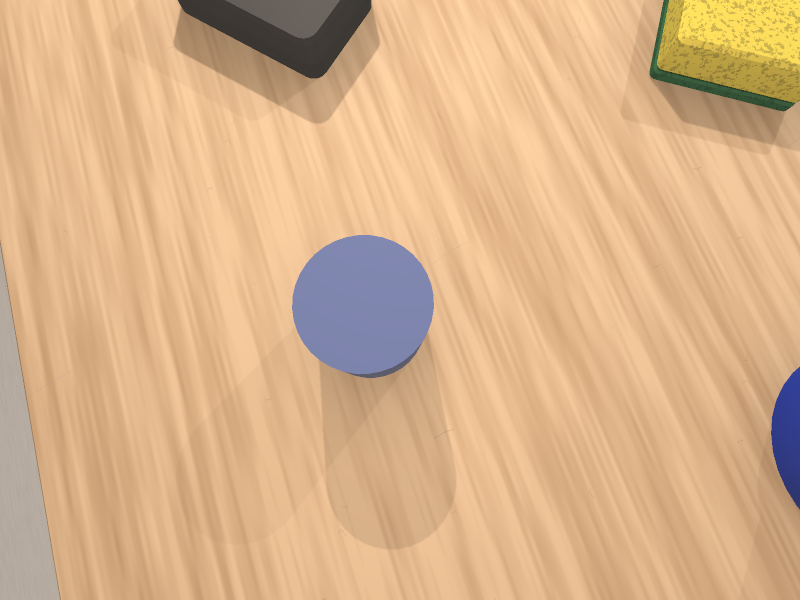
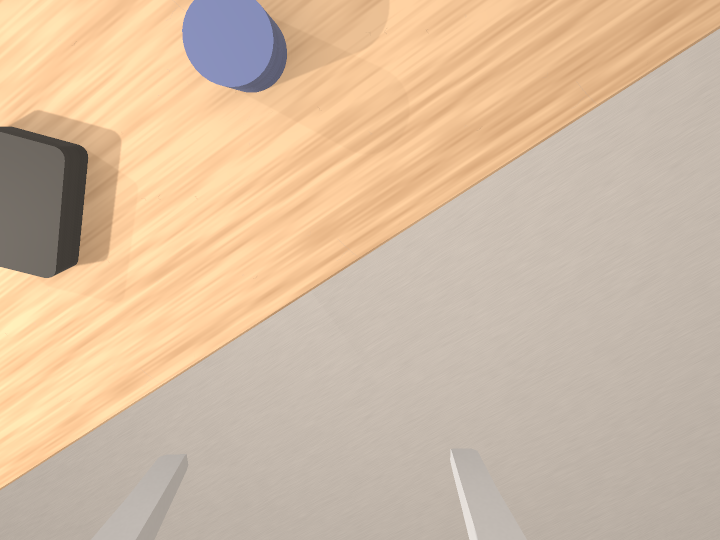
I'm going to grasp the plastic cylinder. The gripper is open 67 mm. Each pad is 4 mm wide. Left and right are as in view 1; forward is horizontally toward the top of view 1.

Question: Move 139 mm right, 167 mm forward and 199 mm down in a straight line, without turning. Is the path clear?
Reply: Yes.
